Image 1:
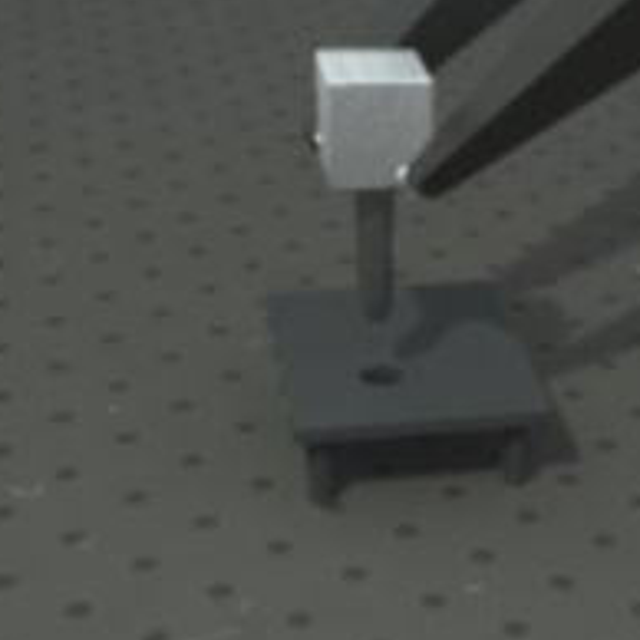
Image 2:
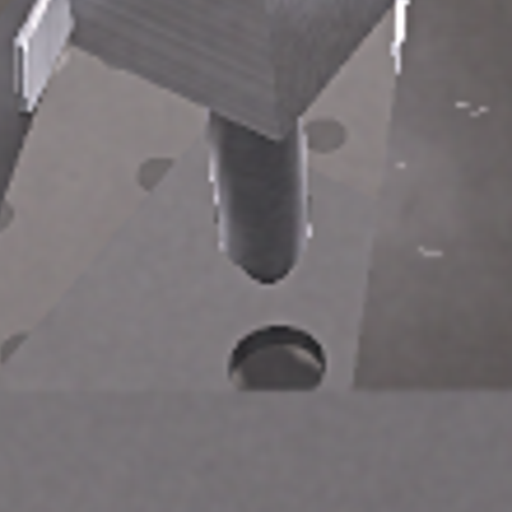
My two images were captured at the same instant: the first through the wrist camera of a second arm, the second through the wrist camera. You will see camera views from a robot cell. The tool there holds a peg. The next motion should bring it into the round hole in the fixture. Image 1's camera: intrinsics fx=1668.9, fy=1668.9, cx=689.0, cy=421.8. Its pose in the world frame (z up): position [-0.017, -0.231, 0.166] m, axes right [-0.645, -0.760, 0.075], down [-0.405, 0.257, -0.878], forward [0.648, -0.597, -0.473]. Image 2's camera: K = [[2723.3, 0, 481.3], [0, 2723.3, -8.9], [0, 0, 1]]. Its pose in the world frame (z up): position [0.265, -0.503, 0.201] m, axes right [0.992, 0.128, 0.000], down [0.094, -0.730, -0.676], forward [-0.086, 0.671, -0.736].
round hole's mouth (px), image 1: (381, 375)
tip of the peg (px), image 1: (376, 319)
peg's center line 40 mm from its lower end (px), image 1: (373, 114)
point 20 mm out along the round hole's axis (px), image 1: (379, 280)
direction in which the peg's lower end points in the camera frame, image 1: [-0.08, 0.88, 0.47]
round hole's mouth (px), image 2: (277, 365)
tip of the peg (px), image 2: (268, 266)
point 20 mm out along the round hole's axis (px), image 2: (262, 213)
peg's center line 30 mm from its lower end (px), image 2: (243, 8)
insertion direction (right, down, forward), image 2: [0.00, 0.68, 0.74]
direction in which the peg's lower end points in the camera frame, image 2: [0.00, 0.68, 0.74]
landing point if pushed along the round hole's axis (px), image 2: (277, 357)
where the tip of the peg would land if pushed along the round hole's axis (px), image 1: (377, 376)

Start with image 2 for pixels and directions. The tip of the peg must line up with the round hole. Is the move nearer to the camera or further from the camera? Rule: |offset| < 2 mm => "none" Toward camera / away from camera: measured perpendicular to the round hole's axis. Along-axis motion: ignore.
none
